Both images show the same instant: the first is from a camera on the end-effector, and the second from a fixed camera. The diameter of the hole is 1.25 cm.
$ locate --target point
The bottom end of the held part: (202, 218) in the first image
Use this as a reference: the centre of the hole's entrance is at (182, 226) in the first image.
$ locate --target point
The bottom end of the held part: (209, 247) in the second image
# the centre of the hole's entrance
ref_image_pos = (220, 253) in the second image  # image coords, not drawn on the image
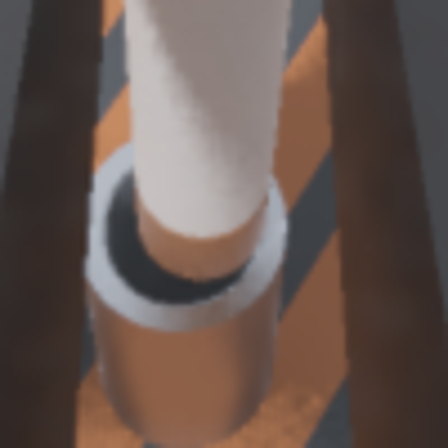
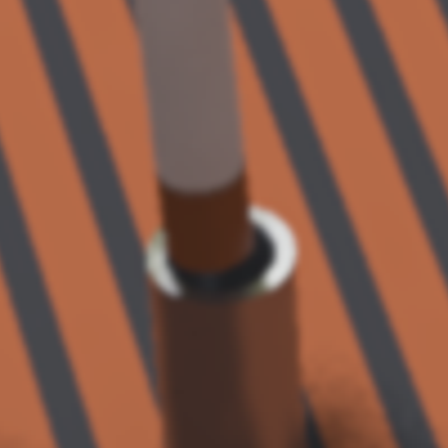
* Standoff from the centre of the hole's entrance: 2.0 mm
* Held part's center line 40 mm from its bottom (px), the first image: (206, 46)
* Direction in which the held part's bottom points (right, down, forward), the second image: [0.00, 0.76, 0.66]
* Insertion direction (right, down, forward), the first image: [-0.06, 0.52, 0.85]
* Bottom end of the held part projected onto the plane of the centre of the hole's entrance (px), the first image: (202, 226)
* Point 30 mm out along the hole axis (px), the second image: (206, 56)
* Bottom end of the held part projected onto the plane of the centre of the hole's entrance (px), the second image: (210, 260)
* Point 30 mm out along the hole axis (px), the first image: (176, 93)

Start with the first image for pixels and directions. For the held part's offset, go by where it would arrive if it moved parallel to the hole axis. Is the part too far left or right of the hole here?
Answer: right

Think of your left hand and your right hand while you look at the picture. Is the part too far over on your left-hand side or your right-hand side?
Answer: It's too far over on the right-hand side.

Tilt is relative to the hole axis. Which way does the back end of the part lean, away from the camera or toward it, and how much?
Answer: Toward the camera, 2 degrees.

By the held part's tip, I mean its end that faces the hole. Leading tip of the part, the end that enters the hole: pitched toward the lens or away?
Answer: Away
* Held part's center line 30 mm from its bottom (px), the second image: (186, 48)

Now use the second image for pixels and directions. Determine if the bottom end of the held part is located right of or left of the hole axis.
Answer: Left

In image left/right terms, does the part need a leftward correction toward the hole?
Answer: No
